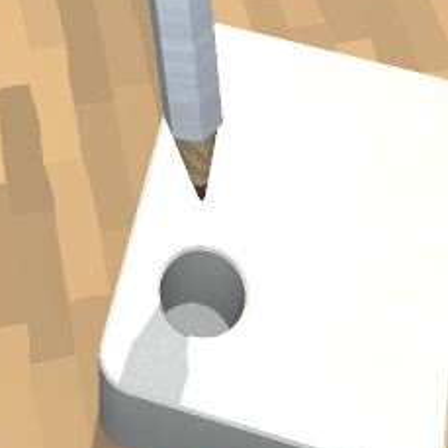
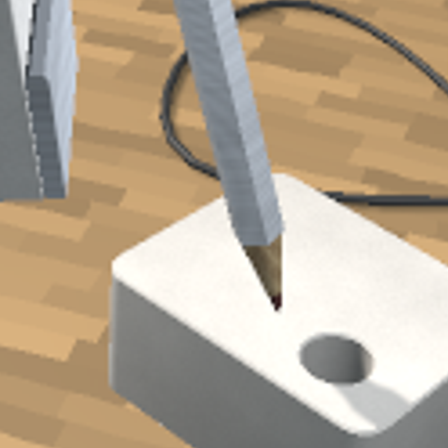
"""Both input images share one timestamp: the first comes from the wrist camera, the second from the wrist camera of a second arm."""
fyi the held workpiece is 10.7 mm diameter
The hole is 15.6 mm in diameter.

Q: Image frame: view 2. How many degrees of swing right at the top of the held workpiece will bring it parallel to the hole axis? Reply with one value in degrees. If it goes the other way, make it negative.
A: 16

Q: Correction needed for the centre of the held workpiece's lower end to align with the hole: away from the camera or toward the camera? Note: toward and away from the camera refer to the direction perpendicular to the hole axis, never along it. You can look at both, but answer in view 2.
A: Toward

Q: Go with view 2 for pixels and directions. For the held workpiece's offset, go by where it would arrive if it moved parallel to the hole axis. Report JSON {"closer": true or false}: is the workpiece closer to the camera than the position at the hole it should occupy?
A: {"closer": false}
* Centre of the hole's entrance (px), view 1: [202, 291]
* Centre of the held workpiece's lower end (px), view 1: [201, 198]
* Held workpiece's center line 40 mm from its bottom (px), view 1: [184, 42]
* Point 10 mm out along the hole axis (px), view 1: [206, 270]
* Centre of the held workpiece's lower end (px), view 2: [278, 310]
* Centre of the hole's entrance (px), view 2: [338, 357]
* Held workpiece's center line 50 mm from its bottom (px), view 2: [229, 113]
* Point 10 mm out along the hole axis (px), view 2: [344, 321]
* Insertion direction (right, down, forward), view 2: [-0.08, 0.74, 0.66]
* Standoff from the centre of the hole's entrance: 6 mm
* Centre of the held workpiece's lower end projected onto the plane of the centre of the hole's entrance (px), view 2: [275, 333]
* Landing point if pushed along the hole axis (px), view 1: [199, 212]

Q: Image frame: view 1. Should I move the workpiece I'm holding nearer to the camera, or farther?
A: I should move it nearer.

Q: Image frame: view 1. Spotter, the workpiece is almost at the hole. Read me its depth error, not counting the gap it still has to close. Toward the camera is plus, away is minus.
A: -15 mm
